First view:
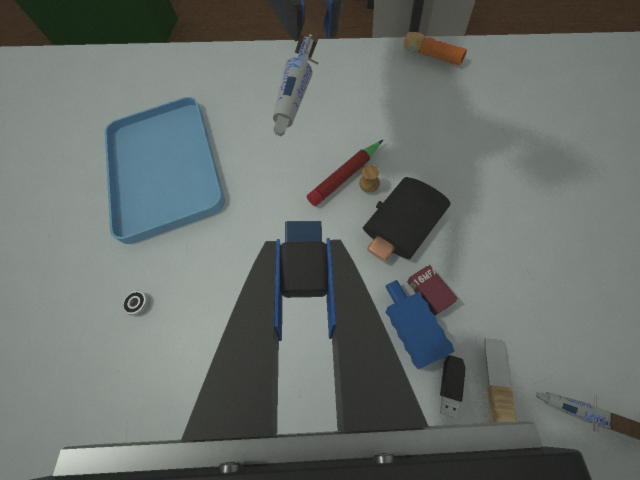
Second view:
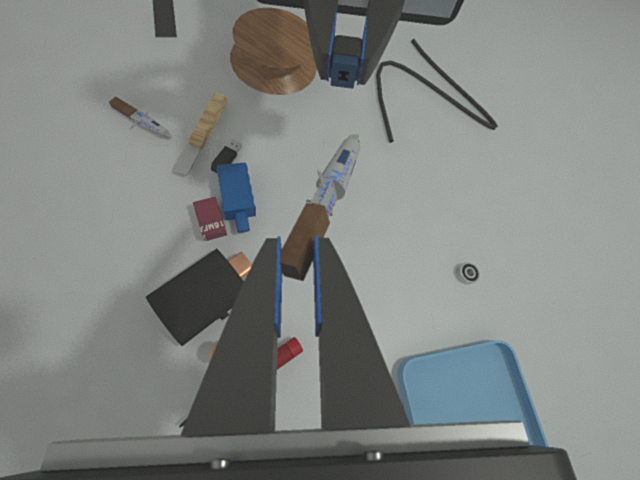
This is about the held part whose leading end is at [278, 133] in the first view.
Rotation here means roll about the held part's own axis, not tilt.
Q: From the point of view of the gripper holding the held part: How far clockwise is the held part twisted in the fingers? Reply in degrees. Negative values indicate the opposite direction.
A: -17

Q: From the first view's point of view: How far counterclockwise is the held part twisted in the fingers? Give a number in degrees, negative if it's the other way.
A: -17

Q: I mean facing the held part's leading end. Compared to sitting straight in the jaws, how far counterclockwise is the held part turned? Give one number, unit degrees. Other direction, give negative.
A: -17
